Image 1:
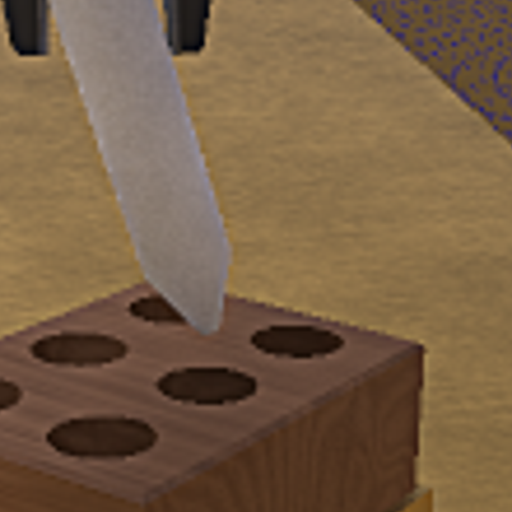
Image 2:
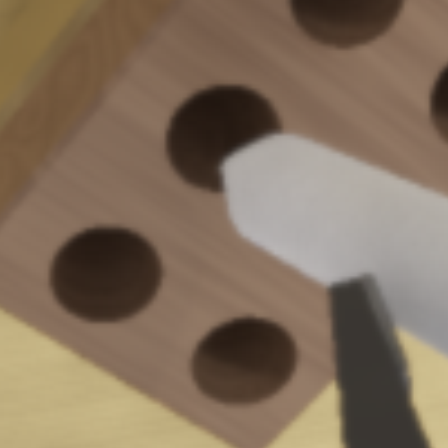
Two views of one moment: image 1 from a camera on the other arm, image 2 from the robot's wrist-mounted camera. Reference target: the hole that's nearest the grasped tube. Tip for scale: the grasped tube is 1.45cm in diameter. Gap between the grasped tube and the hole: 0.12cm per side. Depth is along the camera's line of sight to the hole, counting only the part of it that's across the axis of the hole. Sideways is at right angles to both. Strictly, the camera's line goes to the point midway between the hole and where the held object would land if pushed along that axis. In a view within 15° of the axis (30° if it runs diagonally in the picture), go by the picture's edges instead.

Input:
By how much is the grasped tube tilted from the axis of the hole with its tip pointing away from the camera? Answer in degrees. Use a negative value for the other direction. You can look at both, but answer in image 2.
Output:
+6
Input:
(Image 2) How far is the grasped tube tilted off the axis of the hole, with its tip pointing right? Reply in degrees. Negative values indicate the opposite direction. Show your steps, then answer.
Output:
Tip at (234, 168)
50 mm back along its center line: (441, 272)
If it were straight, that would be at (306, 383)
The difference has a component of 163.5 px right
At about 9.64 px/mm, that's 163.5 / 9.64 = 17.0 mm
Its rear end leans asin(17.0 / 50) = 20° that way, so its tip points left
So: -20
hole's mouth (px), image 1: (207, 385)
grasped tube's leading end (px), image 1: (208, 328)
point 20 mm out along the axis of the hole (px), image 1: (208, 270)
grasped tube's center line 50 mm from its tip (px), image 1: (118, 52)
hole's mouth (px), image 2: (224, 139)
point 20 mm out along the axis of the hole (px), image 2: (246, 205)
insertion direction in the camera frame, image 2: [0.02, -0.39, 0.92]
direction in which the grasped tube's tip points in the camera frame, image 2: [-0.26, -0.16, 0.95]
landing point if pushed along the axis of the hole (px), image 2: (223, 136)
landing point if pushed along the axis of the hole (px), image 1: (208, 386)
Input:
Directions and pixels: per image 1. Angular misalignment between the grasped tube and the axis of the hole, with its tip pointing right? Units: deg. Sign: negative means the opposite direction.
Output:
+16
